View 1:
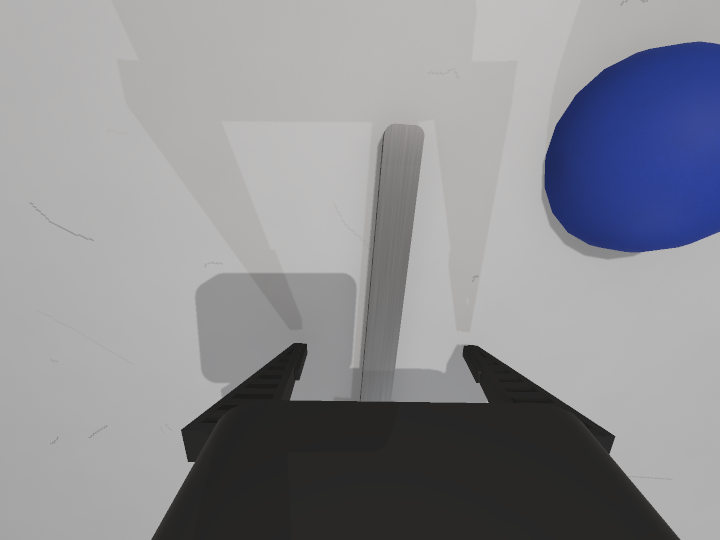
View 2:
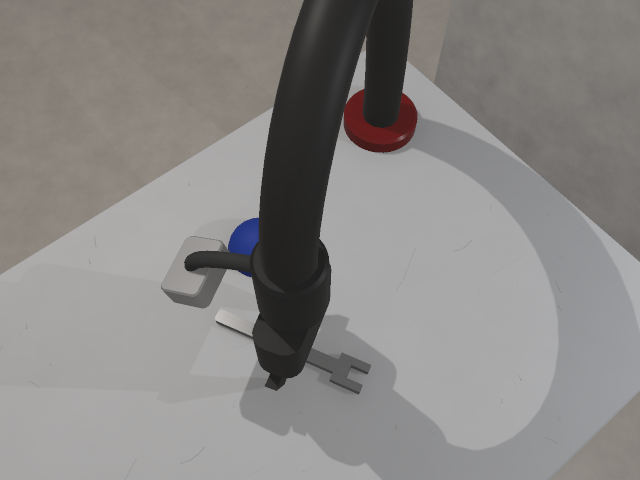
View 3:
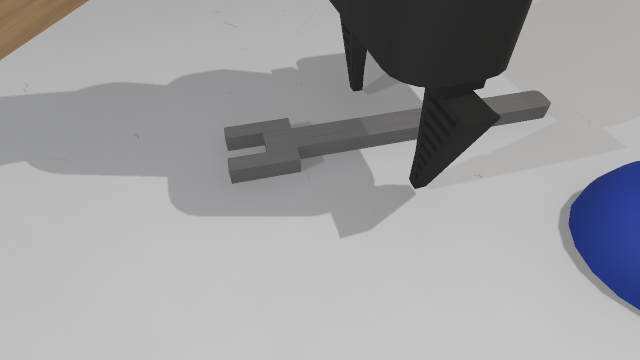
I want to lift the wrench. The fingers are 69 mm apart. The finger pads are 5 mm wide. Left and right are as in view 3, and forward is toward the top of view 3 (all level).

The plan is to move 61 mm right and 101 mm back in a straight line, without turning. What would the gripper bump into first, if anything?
The wrench
